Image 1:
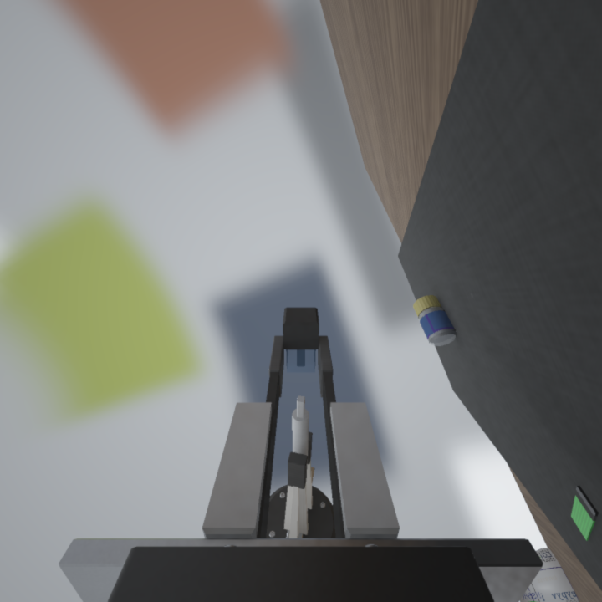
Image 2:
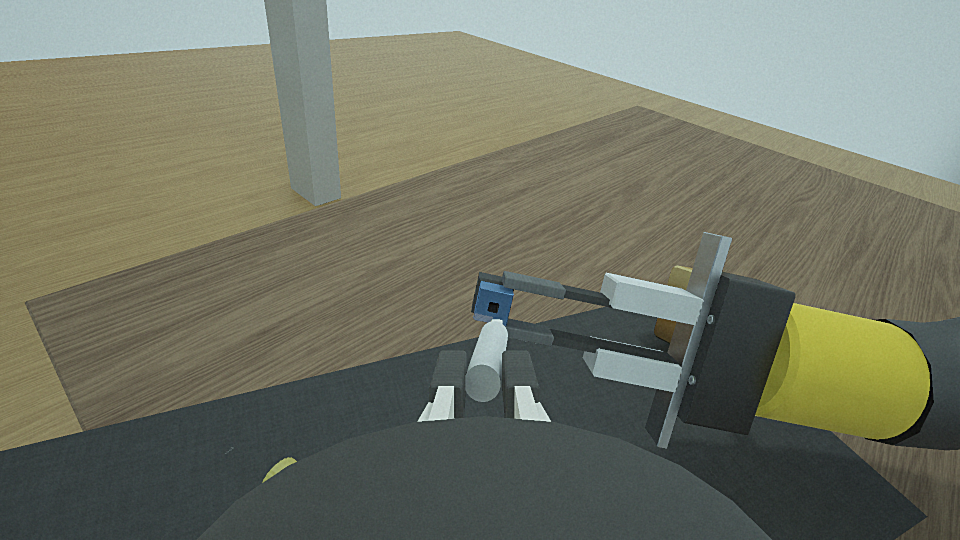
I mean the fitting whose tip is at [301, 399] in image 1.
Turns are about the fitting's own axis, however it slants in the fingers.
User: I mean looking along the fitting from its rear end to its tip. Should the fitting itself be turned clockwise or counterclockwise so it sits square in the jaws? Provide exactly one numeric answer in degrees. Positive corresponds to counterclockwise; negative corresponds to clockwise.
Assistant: 3
